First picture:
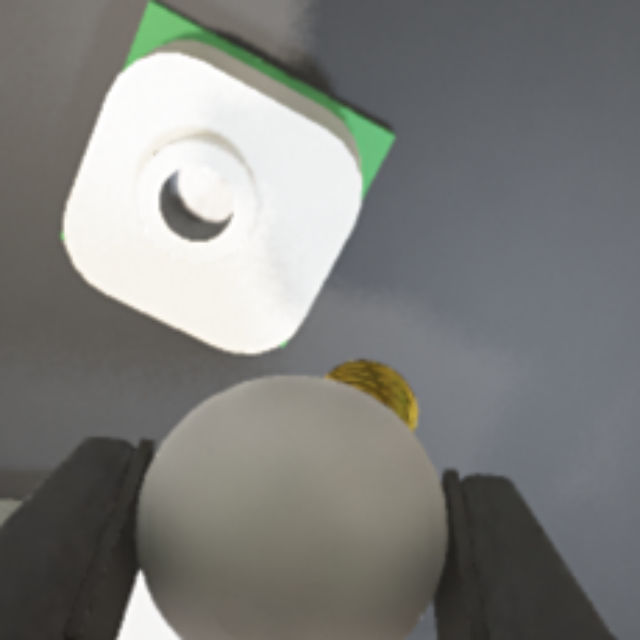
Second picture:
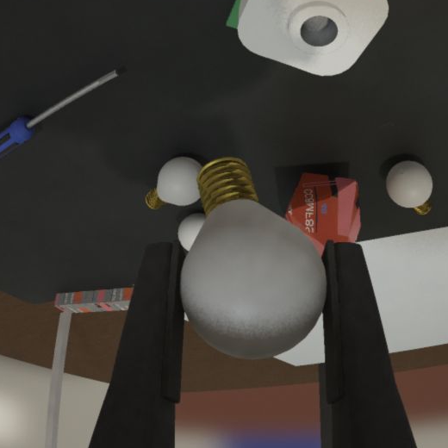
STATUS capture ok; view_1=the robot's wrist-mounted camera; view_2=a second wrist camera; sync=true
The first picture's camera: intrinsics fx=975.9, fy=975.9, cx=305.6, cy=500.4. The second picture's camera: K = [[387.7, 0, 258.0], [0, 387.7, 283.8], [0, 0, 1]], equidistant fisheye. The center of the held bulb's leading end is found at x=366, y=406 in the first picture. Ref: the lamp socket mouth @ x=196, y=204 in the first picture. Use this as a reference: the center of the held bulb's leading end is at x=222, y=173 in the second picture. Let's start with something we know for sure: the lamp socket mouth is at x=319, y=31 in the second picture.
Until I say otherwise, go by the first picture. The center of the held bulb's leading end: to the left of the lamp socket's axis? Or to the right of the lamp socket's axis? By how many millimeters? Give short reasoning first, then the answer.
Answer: Leading end at x=366, y=406, lamp socket at x=196, y=204
Gap along the axis ≈ 68.3 mm
Pushed straight in, it lands at x=362, y=231
Its miss has a component of 168.0 px right
Scale that way ≈ 5.86 px/mm
Offset = 168.0 / 5.86 = 28.7 mm
Final answer: Right, 28.7 mm

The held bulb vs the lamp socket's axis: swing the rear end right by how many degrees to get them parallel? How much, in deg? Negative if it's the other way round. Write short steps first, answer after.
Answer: Leading end at x=366, y=406
30 mm back along its center line: x=284, y=543
If it were straight, that would be at x=370, y=560
The difference has a component of 86.1 px left
At about 11.44 px/mm, that's 86.1 / 11.44 = 7.5 mm
Its rear end leans asin(7.5 / 30) = 14° that way, so its leading end points right
Final answer: 14
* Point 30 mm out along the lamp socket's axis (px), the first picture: x=167, y=259
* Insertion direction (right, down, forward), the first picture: [0.04, -0.52, 0.85]
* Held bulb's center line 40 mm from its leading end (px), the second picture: x=270, y=347
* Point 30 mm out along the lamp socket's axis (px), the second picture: x=330, y=80
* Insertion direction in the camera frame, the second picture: [0.00, -0.92, 0.40]
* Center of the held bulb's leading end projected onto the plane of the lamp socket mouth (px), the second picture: x=234, y=25
